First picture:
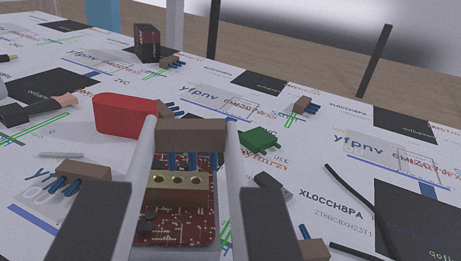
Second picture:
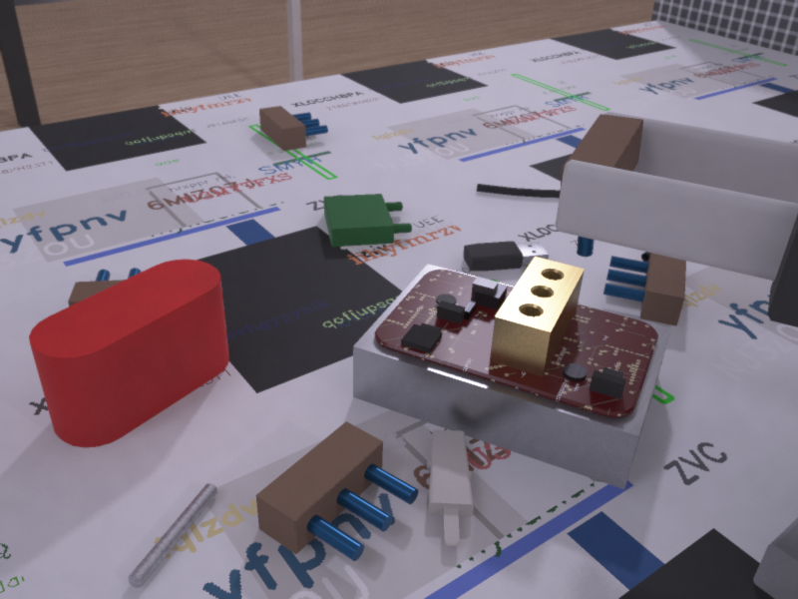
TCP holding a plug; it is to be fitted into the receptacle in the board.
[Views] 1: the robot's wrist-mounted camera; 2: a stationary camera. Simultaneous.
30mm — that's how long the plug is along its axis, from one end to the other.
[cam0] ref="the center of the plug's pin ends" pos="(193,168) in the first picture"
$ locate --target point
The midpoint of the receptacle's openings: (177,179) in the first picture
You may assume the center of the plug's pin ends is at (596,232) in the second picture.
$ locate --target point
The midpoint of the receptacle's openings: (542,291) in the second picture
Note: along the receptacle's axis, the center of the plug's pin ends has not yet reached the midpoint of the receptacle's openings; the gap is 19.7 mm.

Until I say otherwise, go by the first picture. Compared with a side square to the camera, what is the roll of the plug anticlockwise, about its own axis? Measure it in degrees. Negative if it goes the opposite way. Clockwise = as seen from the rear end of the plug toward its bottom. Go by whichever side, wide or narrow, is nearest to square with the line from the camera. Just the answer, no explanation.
-6

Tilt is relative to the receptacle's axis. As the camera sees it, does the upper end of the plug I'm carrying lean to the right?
No

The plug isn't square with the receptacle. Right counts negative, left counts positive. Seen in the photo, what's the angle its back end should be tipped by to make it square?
-6°

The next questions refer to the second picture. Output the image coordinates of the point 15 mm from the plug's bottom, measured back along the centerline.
(600,188)

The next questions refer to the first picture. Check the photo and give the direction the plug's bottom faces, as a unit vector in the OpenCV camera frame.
[-0.02, 0.88, 0.48]

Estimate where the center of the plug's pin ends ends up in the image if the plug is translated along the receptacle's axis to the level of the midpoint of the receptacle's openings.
(191,192)

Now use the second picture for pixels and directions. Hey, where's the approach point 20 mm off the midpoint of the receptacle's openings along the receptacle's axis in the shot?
(551,235)

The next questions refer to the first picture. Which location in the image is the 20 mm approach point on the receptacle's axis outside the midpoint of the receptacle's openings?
(178,155)

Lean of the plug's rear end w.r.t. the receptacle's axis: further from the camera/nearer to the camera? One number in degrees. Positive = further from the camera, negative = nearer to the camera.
4

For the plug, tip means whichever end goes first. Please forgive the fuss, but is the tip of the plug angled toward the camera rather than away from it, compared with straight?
Yes

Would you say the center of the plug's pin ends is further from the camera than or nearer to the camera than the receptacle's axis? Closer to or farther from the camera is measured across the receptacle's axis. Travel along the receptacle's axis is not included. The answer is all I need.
Nearer

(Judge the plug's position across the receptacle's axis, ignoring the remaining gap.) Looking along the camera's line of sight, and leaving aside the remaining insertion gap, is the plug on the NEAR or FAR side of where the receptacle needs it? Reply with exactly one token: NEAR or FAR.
NEAR

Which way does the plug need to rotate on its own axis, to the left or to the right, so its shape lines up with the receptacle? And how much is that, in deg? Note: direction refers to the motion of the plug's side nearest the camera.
Right, 2°

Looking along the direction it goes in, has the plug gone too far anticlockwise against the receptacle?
No

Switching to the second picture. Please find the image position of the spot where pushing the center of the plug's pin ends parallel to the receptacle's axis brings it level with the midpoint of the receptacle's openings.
(585,287)

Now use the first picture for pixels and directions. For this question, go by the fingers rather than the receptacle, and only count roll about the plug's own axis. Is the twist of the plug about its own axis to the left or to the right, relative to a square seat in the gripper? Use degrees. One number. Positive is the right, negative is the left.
-2

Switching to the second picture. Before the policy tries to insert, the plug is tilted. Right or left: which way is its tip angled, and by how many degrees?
Right, 5 degrees
